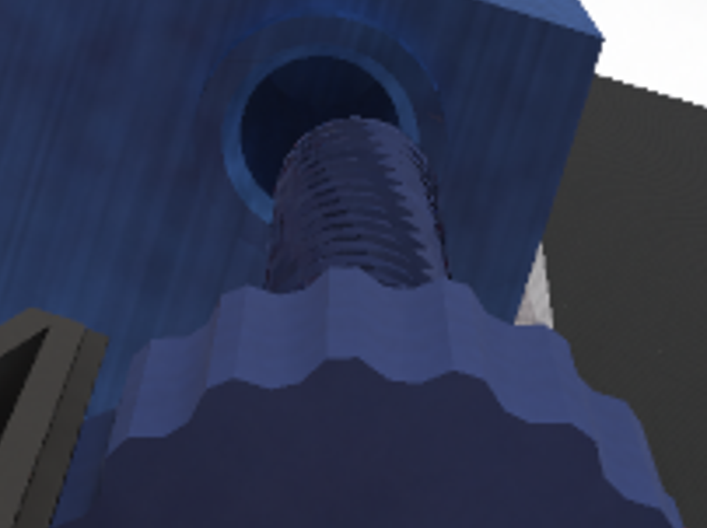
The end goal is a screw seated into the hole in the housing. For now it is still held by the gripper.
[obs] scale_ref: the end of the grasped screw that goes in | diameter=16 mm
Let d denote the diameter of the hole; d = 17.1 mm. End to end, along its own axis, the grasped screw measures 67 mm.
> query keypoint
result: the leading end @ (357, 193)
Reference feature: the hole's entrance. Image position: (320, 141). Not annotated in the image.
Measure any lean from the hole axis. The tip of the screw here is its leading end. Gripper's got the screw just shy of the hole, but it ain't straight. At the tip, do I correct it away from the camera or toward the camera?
Away
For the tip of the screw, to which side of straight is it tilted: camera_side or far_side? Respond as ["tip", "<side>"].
["tip", "camera_side"]
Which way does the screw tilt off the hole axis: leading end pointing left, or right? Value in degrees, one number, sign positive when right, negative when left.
+0.3
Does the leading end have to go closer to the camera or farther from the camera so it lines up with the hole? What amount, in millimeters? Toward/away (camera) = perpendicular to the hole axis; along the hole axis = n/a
Closer, 1.0 mm
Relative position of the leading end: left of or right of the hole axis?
Right
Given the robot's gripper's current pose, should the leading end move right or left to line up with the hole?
Left
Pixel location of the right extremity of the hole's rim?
(401, 142)
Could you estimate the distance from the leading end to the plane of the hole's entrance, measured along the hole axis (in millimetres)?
12.2 mm
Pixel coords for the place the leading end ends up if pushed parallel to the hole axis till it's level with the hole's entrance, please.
(355, 151)
